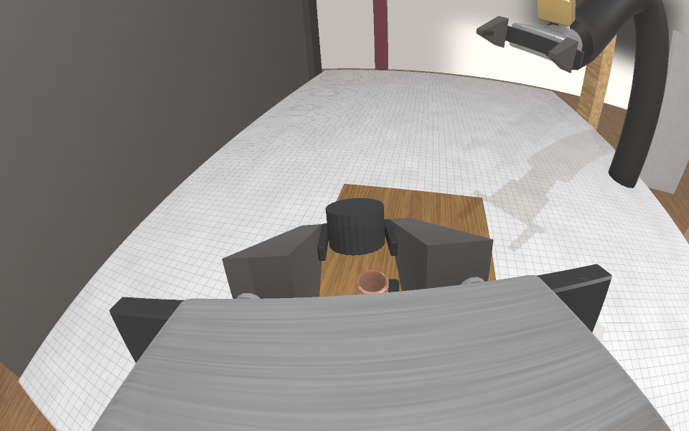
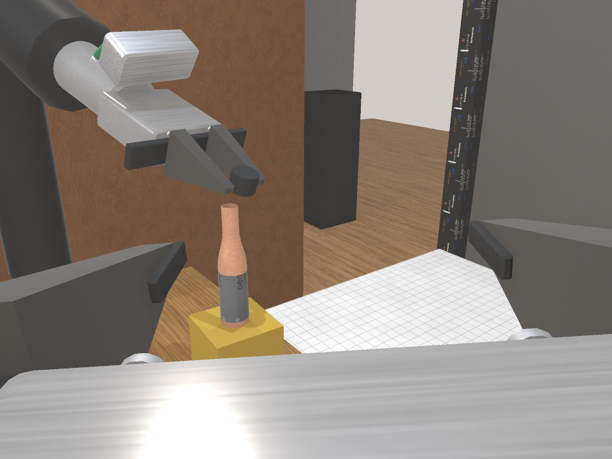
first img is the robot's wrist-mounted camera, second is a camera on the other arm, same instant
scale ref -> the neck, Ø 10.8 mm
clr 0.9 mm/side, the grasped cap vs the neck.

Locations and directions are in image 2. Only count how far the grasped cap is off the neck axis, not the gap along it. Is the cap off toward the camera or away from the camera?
toward the camera

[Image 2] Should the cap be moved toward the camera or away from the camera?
away from the camera

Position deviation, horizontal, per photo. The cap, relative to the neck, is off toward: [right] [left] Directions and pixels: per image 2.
Right

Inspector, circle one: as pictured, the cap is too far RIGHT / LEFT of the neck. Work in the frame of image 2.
Right

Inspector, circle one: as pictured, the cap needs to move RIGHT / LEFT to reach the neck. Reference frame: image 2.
Left

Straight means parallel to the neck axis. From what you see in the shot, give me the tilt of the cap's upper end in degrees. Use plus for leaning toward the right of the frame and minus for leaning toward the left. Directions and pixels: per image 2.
14°

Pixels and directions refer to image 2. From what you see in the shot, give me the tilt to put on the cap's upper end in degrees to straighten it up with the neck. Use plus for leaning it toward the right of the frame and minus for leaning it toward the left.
-14°

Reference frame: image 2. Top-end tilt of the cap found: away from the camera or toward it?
The top end is tilted 13° toward the camera.

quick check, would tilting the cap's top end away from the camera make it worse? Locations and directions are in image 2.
no

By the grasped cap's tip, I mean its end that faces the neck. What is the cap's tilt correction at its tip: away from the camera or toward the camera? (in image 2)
The tip needs 13° toward the camera.
